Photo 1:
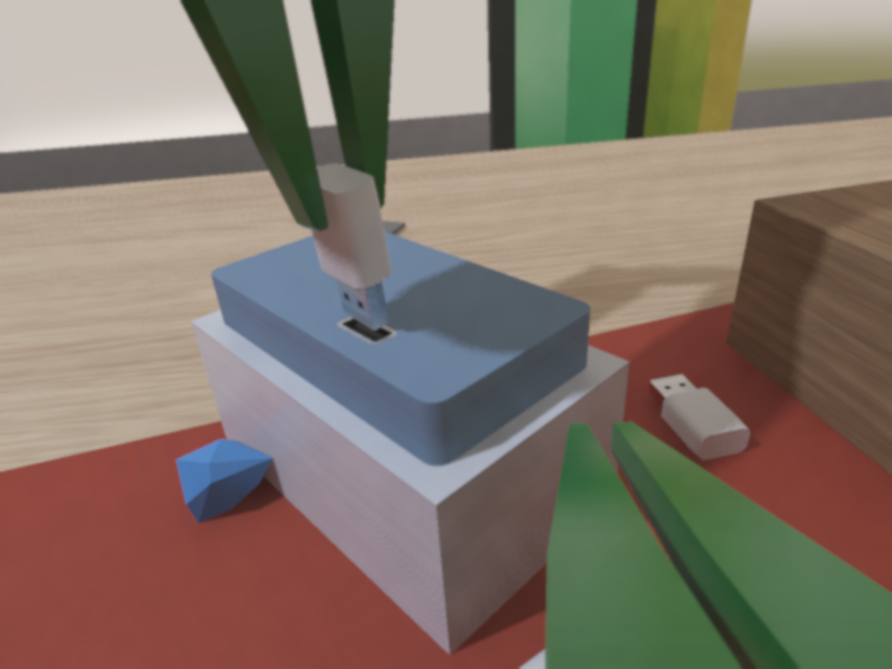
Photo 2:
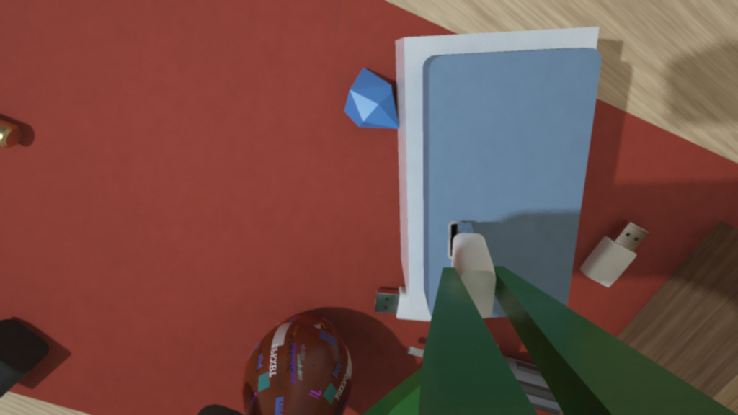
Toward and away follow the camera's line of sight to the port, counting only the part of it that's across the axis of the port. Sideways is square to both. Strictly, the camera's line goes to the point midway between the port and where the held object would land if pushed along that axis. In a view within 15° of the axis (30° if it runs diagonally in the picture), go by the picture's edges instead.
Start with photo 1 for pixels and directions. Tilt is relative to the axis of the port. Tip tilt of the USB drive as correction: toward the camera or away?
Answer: As correction, the tip should be tilted 6° toward the camera.
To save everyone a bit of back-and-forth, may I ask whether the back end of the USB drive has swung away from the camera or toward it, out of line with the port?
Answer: Toward
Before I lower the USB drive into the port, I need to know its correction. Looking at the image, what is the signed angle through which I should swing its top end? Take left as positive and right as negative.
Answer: -4°
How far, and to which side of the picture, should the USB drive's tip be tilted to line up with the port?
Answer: 4° to the left
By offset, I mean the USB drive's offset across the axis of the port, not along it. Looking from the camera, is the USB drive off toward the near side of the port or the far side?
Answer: Far side
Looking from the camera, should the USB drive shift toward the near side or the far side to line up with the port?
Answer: Near side
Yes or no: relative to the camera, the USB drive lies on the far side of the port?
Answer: Yes
